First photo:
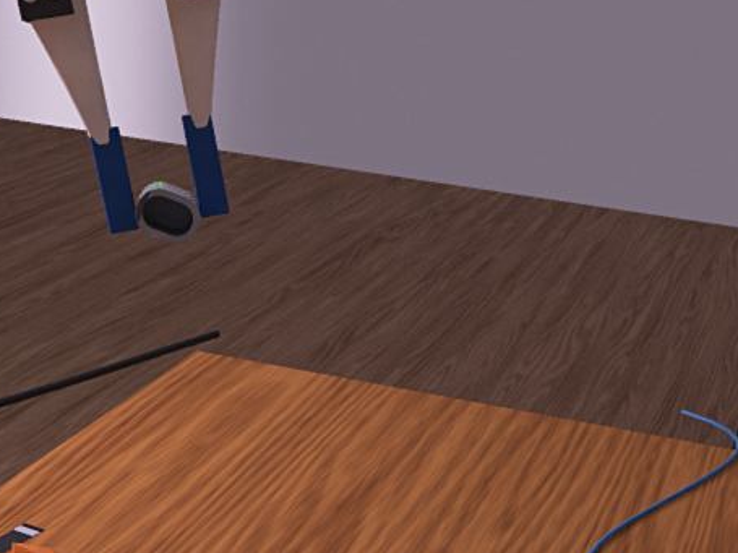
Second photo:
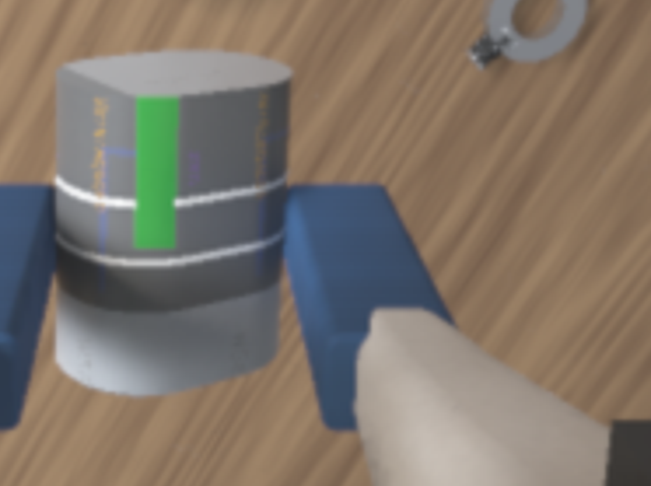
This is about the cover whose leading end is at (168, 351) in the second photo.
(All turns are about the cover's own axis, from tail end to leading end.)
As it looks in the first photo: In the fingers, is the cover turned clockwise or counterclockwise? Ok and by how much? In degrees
31.4° clockwise
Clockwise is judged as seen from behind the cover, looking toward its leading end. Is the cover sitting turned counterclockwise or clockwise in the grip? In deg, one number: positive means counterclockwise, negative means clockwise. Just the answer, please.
+31.4
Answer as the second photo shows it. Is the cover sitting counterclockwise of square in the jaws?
yes
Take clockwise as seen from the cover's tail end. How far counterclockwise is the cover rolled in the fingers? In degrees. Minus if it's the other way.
+31.4
